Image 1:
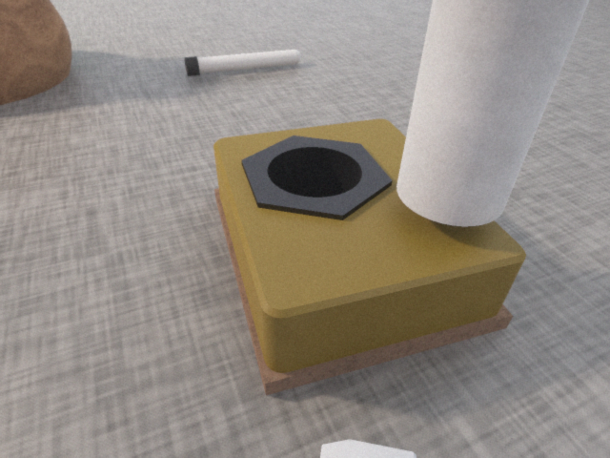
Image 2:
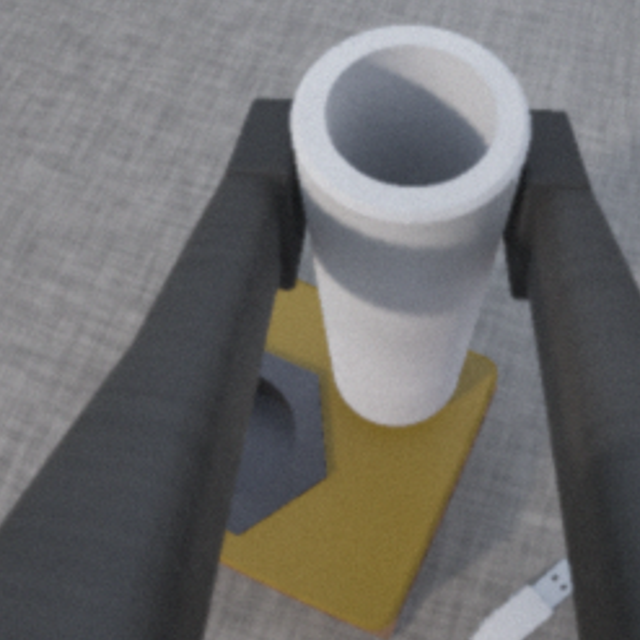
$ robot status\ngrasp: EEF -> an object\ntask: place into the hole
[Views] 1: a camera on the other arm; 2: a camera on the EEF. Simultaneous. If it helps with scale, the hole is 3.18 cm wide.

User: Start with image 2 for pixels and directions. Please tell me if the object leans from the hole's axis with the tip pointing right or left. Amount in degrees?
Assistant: 0.0°

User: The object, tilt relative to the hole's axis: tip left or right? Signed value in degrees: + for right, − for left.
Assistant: 0.0

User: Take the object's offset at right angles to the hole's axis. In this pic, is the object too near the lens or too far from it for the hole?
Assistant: Too far

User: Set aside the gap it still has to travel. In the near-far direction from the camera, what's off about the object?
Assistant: It's too far from the camera.

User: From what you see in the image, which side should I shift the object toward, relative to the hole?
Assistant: The left

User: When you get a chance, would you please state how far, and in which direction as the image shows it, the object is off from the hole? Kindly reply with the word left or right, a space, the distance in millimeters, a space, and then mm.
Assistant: right 43.5 mm

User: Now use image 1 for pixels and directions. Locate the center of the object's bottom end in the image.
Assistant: (449, 193)

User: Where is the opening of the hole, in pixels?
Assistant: (314, 169)

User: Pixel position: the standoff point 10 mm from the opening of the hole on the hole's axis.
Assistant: (315, 143)

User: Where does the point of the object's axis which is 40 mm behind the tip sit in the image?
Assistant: (491, 52)

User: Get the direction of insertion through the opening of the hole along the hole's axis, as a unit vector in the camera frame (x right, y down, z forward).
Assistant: [-0.02, 0.77, 0.64]

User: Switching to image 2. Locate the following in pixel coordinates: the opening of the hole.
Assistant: (231, 431)

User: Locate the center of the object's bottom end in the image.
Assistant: (396, 364)

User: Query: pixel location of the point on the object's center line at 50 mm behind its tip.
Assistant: (401, 284)

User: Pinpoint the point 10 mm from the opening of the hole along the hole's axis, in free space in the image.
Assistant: (223, 421)

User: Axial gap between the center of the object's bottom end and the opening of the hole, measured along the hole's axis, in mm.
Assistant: 4.7 mm

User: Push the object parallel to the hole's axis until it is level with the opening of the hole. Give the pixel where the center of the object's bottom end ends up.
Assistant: (396, 370)

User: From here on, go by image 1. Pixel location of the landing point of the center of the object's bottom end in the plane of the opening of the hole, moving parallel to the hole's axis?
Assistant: (445, 206)

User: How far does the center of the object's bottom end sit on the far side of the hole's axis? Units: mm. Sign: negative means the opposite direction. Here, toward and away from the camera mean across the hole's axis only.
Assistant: -10.4

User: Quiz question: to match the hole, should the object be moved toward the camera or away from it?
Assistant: Away from it

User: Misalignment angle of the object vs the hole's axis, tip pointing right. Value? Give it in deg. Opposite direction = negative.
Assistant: 0.0
